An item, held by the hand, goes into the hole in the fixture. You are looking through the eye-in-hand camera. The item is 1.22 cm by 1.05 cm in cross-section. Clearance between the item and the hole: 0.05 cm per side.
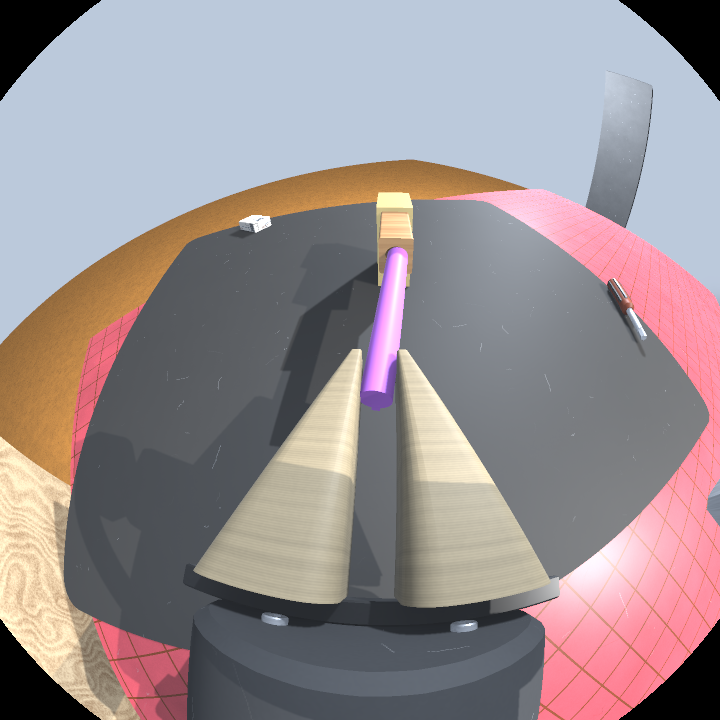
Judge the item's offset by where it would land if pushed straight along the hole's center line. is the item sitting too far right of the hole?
yes
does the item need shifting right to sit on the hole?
no
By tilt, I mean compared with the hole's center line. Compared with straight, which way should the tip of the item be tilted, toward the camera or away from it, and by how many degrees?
Away from the camera, 3°
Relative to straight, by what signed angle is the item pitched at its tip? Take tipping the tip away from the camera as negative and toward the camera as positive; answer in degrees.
+3°
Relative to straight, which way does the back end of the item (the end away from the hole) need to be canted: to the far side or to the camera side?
Camera side
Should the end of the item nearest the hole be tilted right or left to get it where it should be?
left
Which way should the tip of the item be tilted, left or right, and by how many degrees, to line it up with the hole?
Left, 5 degrees
